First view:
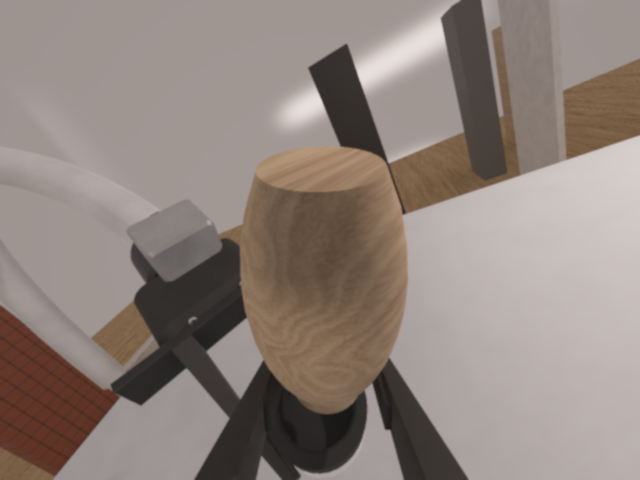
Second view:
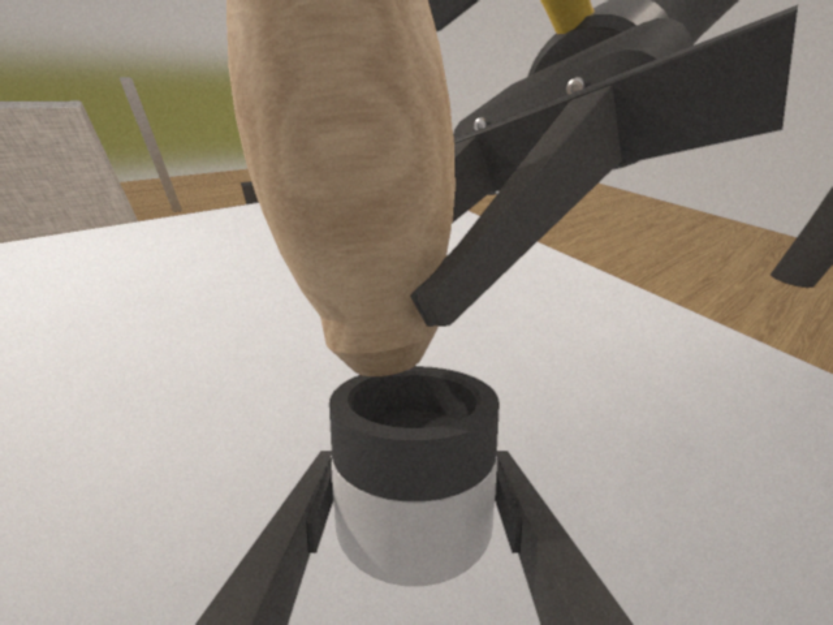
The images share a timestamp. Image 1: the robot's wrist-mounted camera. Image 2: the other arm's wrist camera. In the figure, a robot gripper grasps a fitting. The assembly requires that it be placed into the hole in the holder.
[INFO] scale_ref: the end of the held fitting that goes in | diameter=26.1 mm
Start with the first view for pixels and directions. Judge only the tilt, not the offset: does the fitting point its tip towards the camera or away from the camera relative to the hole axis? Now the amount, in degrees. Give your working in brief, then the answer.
If it were straight, the fitting would be seen about 18° from end-on
It's seen about 25° from end-on
Its rear end leans 25 - 18 = 7° away from the camera, so its tip points towards the camera
Answer: 7° towards

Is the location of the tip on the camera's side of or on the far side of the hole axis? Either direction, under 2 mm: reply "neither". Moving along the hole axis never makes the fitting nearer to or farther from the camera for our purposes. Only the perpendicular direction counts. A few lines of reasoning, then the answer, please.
The first view: tip at [326, 382], hole at [315, 402]
The second view: tip at [387, 361], hole at [414, 393]
Let g be the gap along the axis, d the offset away from the first view's camera, and s the offset to the right in the first view
s ≈ 5.8 mm
In the first view it looks 4.3 mm out along the axis: 0.26 g + 0.96 d - 0.09 s = 4.3
In the second view it looks 7.6 mm out along the axis: 0.91 g - 0.35 d + 0.21 s = 7.6
Solving: g = 8.1 mm, d = 2.8 mm
Answer: Far side
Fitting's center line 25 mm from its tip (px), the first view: [325, 345]
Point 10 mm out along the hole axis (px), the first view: [313, 394]
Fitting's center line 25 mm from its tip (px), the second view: [370, 255]
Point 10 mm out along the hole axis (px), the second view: [414, 354]
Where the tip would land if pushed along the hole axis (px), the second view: [387, 392]
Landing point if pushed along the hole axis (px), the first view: [328, 389]
